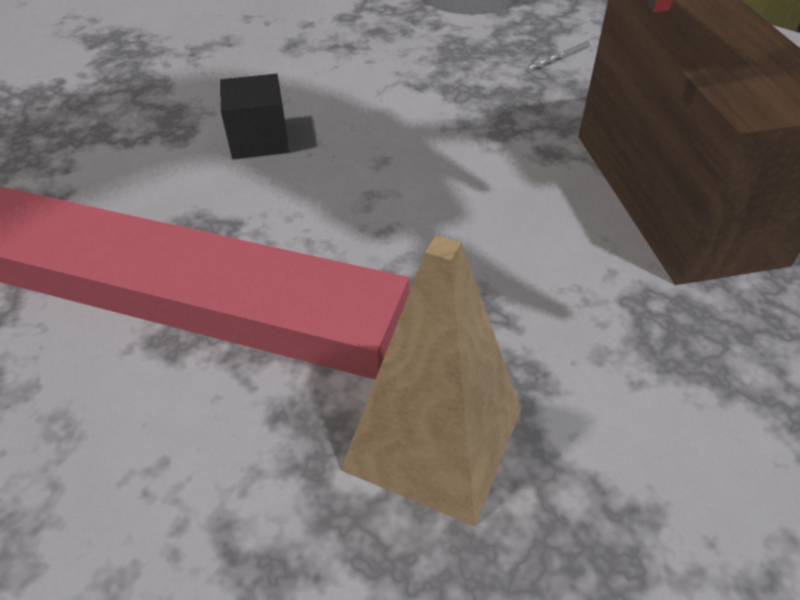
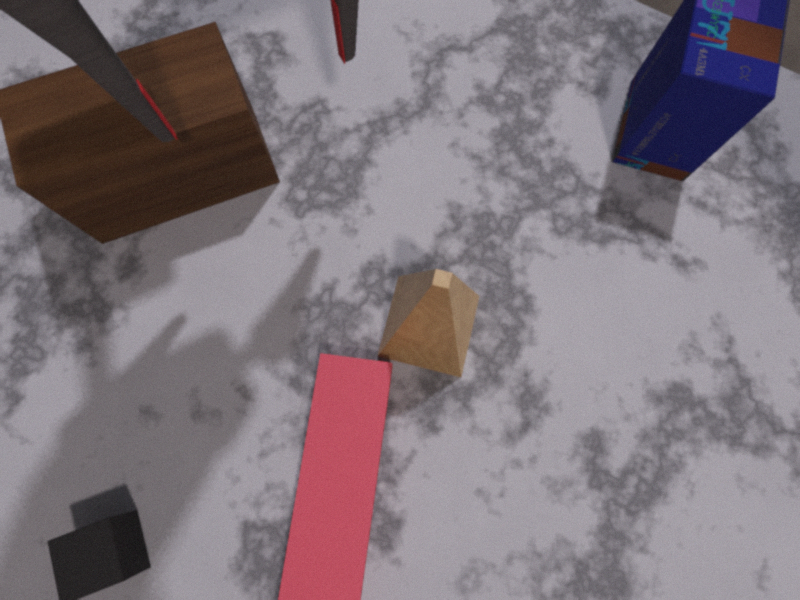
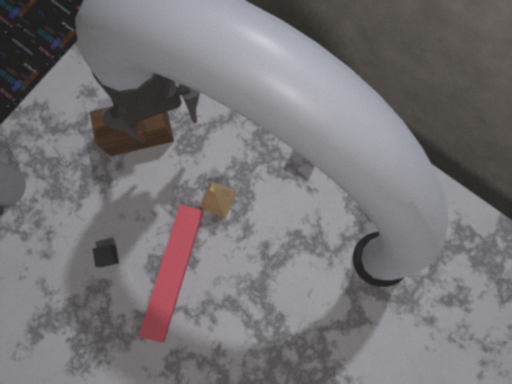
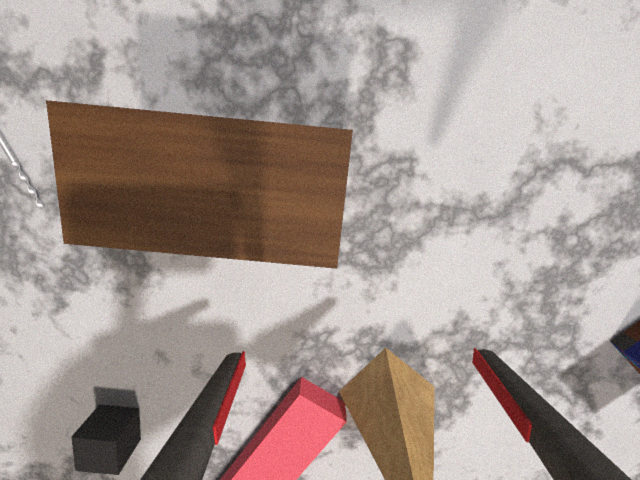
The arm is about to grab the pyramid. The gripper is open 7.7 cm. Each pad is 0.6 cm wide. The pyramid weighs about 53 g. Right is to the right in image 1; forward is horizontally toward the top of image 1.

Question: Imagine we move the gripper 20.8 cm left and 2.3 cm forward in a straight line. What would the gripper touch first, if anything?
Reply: Nothing
